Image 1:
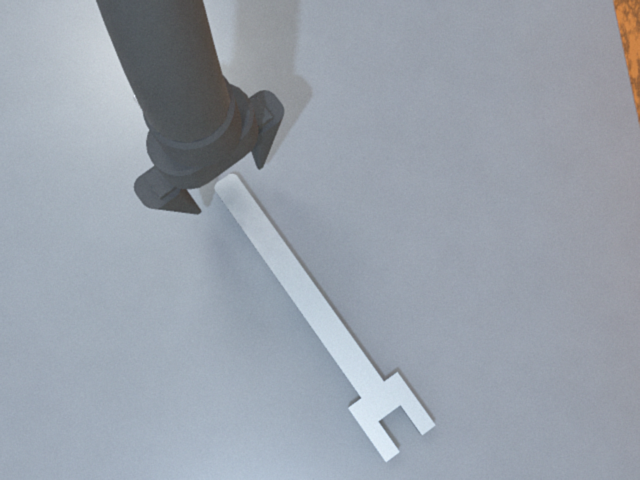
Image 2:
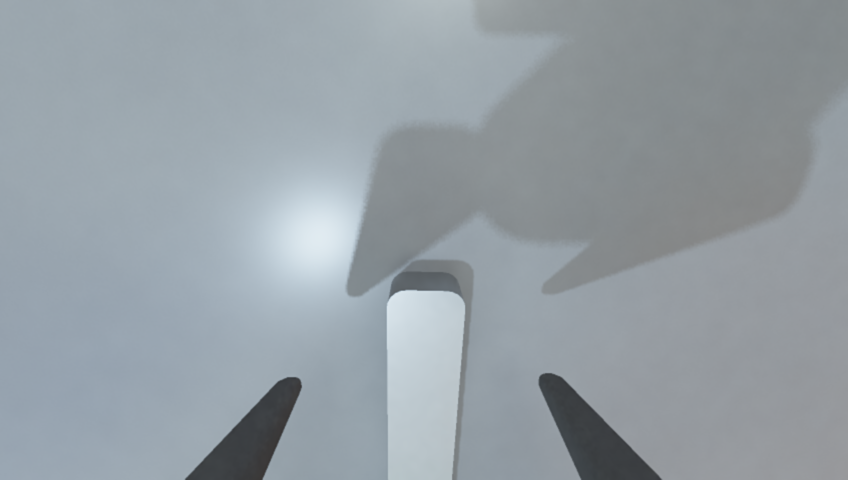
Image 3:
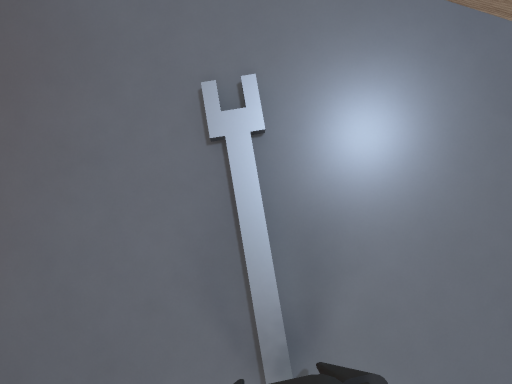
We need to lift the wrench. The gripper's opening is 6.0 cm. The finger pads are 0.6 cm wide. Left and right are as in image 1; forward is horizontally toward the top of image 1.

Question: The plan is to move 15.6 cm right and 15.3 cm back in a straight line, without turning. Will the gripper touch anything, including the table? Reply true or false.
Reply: false
